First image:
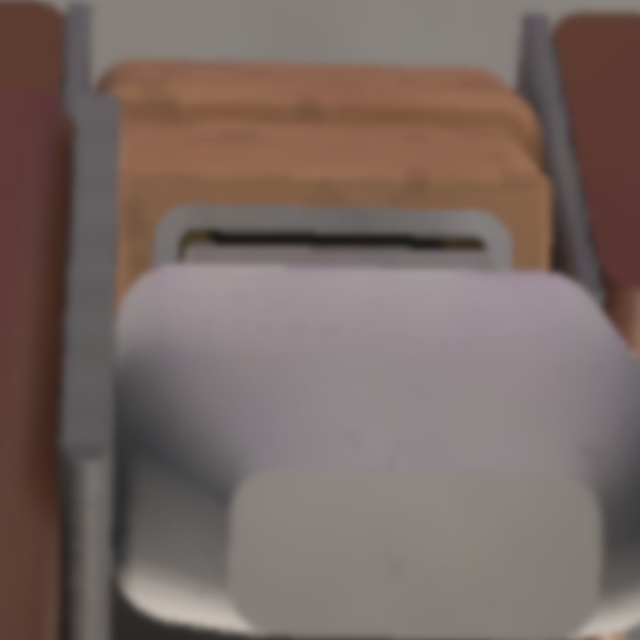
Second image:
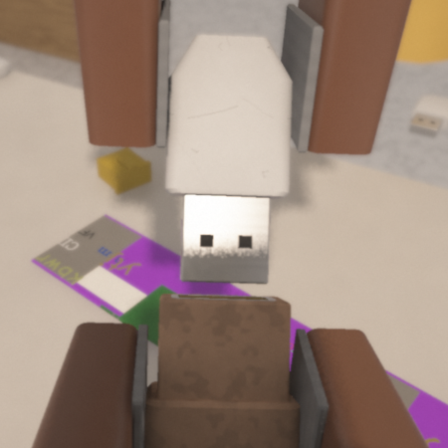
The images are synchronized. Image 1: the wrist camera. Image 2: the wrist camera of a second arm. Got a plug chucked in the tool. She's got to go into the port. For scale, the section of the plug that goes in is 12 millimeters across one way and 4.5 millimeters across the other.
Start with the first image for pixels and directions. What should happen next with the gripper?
It's lined up and straight, so push it straight in.
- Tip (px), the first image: (335, 304)
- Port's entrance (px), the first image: (332, 293)
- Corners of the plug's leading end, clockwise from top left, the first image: (184, 243), (488, 250), (486, 365), (182, 358)
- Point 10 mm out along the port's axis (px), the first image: (349, 346)
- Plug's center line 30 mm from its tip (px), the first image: (402, 516)
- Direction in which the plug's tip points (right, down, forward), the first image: [0.00, 0.01, 1.00]
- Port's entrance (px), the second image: (222, 297)
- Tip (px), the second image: (223, 282)
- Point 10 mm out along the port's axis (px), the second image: (224, 226)
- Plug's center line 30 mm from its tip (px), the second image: (229, 67)
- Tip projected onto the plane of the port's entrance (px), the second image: (222, 297)
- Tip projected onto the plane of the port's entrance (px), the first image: (332, 293)
